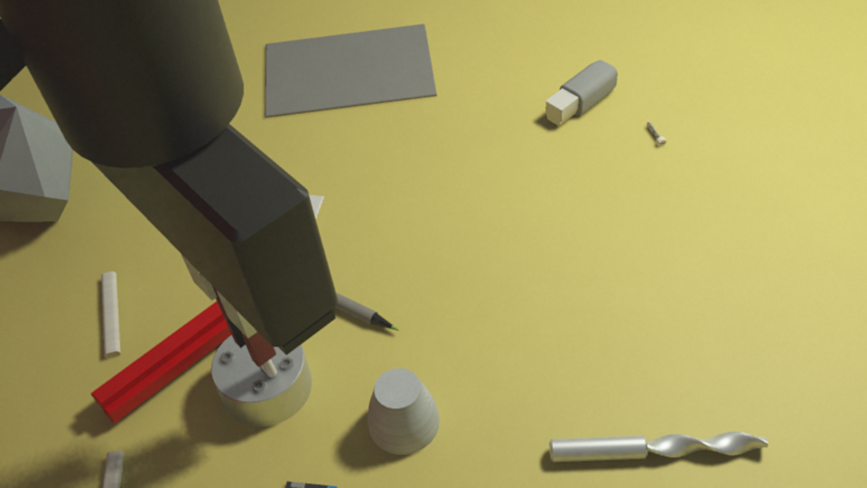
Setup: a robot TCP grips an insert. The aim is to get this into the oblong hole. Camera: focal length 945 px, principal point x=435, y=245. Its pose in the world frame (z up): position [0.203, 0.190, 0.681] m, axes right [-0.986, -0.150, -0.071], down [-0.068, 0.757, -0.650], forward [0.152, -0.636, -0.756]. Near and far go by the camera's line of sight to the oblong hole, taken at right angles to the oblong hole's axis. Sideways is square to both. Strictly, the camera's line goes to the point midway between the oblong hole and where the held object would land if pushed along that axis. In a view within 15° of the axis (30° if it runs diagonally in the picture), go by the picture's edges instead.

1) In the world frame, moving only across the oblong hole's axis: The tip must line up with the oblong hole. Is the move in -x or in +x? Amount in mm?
+x, 2.5 mm
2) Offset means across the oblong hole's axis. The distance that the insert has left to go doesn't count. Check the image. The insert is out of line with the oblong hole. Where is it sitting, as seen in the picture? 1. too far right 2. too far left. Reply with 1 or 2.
1
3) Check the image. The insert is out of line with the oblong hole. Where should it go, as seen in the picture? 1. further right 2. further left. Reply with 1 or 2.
2
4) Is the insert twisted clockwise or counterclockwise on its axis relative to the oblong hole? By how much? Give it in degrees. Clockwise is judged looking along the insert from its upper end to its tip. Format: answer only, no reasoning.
Clockwise, 4 degrees
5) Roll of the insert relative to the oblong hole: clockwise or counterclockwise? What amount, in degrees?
Clockwise, 4 degrees
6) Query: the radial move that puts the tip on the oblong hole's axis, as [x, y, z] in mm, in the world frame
[2.5, -1.8, 0.0]
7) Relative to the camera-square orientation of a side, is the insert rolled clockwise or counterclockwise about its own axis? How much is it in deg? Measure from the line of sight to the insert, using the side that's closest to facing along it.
Counterclockwise, 12 degrees
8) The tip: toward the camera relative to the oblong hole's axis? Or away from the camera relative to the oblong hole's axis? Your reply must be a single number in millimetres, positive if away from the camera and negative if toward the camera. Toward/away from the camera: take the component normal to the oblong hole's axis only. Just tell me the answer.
-2.9
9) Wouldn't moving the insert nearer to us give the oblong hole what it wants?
No
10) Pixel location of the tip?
x=269, y=370
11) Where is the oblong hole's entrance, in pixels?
x=266, y=368
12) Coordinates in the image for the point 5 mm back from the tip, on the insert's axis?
x=267, y=365
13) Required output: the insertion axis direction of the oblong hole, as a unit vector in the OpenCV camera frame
[0.07, 0.65, 0.76]
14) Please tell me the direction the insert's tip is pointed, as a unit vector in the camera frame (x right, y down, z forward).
[0.09, 0.54, 0.84]
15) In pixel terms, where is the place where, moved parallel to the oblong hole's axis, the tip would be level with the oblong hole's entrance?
x=270, y=372
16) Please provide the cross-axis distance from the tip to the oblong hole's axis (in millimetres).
3.1 mm
